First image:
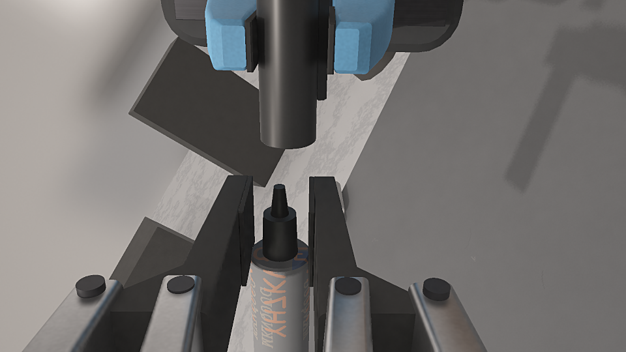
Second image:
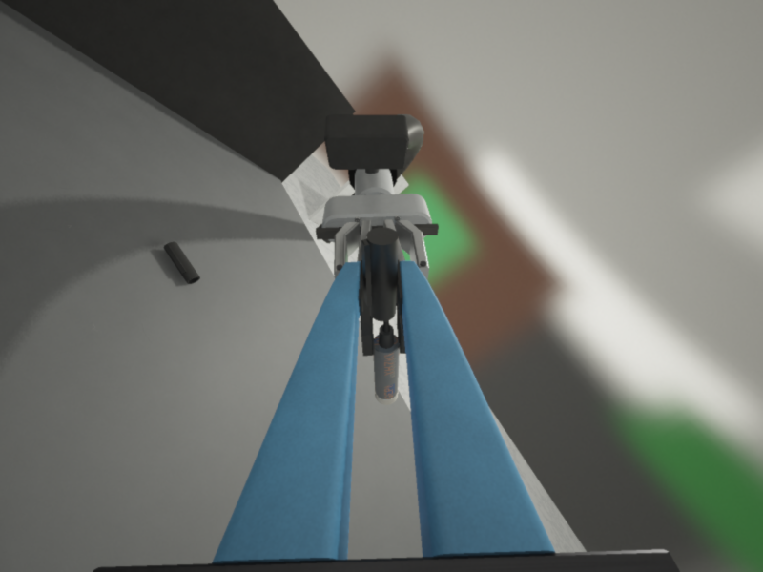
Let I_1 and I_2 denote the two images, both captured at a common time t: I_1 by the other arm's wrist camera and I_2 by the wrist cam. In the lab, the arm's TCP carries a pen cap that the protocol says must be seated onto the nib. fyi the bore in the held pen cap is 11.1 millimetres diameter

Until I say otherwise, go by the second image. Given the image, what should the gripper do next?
Move the pen cap 2.0 mm right and 4.2 mm to the far side. Then guide it straight on.
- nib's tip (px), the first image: (279, 186)
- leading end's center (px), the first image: (288, 139)
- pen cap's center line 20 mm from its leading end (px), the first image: (287, 60)
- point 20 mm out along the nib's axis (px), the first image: (278, 112)
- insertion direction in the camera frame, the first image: [-0.02, 0.90, 0.45]
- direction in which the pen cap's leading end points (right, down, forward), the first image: [-0.02, 0.91, 0.42]
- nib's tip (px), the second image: (386, 320)
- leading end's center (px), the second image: (382, 312)
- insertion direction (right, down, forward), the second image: [0.00, 0.78, 0.63]
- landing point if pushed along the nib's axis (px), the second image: (382, 325)
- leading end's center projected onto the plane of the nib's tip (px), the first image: (288, 179)
